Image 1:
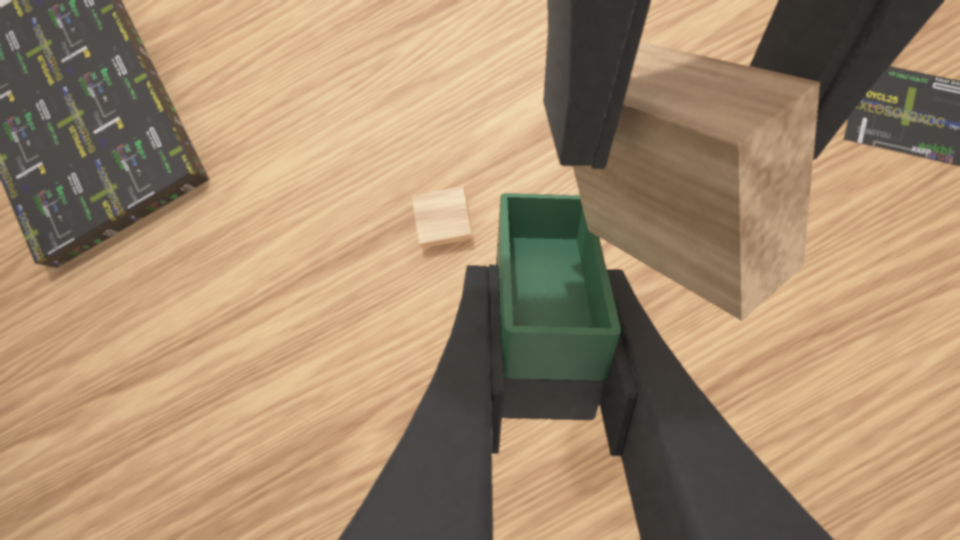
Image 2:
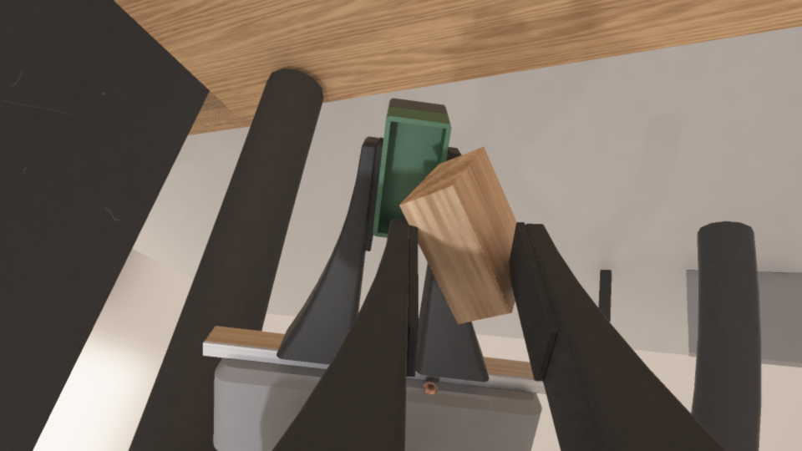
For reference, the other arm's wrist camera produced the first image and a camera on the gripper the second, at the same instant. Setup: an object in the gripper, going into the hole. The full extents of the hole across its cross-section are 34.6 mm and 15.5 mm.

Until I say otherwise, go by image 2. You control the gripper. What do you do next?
Swing the object's tail end 19° right and 5° away from the camera, pivoting on its leading end. Twist it 35° clockwise, as seen from its tail end. Move the object 19.8 mm left and 9.4 mm toward the camera. Then push it straight in.
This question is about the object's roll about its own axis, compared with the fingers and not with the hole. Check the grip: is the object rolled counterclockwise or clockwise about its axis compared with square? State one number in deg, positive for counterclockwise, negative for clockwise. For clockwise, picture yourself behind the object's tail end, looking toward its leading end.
29
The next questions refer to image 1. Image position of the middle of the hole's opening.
[553, 254]
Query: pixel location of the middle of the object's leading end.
[685, 247]
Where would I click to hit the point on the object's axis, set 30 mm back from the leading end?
[669, 91]
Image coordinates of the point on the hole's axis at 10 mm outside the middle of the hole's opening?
[559, 209]
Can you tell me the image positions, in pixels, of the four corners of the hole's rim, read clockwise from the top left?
[507, 196], [584, 199], [611, 328], [513, 325]
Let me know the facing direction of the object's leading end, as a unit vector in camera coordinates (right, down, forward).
[0.31, 0.69, 0.66]
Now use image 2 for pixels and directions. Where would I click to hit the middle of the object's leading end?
[484, 208]
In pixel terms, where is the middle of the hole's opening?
[410, 183]
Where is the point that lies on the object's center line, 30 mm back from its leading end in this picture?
[457, 256]
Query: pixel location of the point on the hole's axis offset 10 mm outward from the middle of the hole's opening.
[410, 196]
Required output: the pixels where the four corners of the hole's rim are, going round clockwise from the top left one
[390, 121], [446, 128], [427, 238], [377, 232]
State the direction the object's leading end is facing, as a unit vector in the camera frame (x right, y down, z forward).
[0.36, -0.40, 0.85]
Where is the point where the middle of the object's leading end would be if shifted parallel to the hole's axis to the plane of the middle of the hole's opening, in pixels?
[482, 201]
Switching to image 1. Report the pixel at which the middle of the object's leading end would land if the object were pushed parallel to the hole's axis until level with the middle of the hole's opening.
[678, 268]
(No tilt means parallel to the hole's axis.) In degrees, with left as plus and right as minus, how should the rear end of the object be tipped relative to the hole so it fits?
-18°
